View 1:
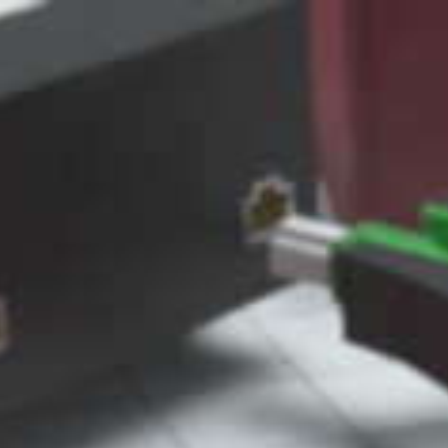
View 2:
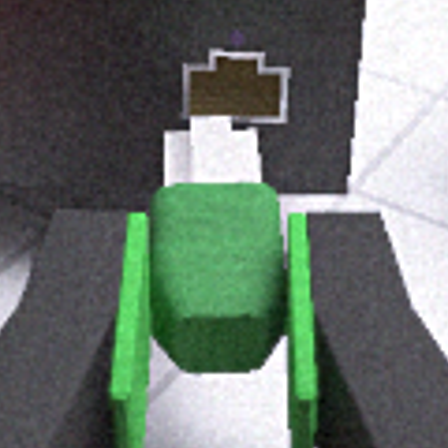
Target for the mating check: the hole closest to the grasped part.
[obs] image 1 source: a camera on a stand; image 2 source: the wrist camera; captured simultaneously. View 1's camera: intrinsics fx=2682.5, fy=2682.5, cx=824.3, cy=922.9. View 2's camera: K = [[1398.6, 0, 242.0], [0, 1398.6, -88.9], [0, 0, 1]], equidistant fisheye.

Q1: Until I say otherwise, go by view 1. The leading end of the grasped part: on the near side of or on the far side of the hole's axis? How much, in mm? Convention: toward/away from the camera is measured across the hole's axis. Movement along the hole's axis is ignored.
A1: 1 mm to the near side

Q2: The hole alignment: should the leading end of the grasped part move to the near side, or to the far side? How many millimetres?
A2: 1 mm to the far side

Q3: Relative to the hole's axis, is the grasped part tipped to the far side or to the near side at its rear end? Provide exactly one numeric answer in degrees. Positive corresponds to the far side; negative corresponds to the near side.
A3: 3

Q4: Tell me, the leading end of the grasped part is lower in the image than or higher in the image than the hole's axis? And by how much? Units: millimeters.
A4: 5 mm lower

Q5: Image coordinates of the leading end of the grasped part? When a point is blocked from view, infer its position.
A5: (286, 247)

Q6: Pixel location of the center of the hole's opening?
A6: (268, 213)

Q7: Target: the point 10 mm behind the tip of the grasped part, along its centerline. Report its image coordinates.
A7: (329, 258)

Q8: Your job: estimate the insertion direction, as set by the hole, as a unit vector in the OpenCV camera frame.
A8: [-0.87, -0.31, 0.39]

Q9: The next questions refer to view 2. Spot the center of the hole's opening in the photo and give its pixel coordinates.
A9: (234, 94)

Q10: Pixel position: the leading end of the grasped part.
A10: (210, 150)

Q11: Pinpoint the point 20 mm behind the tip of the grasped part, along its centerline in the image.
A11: (215, 251)

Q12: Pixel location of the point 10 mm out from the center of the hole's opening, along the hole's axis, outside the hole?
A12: (234, 138)

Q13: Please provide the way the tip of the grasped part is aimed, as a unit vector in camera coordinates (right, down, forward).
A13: [-0.05, -0.45, 0.89]

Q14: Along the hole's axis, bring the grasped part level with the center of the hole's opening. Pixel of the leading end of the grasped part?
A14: (211, 122)

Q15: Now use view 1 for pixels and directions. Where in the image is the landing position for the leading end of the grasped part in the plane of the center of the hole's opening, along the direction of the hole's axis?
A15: (260, 240)
